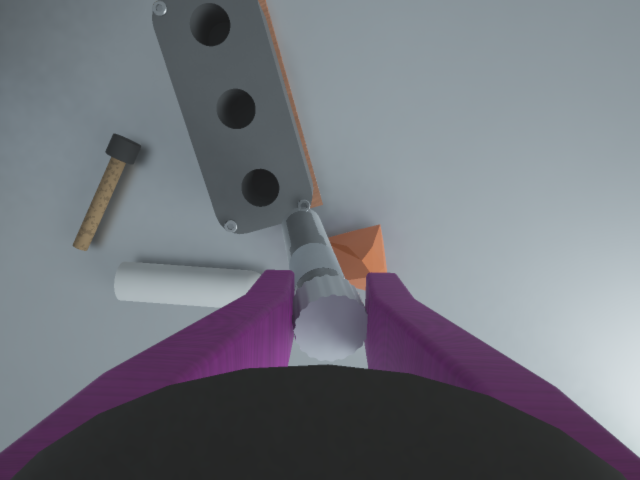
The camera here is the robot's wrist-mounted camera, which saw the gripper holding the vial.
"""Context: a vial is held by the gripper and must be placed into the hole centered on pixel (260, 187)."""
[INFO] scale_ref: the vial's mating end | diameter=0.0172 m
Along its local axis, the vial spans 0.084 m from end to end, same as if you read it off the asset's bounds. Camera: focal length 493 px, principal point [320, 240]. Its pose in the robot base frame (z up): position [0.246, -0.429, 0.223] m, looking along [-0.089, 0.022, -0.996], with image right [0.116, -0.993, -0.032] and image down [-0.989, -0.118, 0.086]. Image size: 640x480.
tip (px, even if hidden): [301, 225]
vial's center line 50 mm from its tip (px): [316, 275]
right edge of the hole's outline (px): [279, 187]
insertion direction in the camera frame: [0.00, -0.21, 0.98]
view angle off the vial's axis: 21°
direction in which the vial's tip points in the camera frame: [-0.14, -0.37, 0.92]
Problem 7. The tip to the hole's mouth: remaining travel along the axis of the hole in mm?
Hard to tell when looking along the axis: roughly 9 to 33 mm. A side view would help.
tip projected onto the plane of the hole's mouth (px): [302, 218]
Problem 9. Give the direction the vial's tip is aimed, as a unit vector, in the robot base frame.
[0.27, 0.20, -0.94]
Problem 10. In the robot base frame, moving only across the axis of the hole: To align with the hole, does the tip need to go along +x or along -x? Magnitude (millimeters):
+x, 11.9 mm
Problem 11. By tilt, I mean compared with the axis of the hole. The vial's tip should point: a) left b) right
b
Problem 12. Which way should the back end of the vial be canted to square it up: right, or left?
It should be canted left.
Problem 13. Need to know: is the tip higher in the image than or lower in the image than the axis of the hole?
lower
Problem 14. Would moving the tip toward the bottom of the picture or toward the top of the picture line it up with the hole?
up
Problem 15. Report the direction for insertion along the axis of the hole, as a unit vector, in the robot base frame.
[0.12, 0.05, -0.99]
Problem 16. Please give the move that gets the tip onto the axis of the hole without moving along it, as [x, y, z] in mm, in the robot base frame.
[11.9, 21.1, 2.4]
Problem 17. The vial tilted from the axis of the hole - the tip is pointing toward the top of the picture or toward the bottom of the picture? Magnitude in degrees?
up, 10°
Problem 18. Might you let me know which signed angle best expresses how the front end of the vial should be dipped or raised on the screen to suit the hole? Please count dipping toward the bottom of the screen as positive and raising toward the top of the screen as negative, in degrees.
+10°
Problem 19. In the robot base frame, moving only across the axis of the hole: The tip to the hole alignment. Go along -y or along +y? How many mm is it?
+y, 21.1 mm
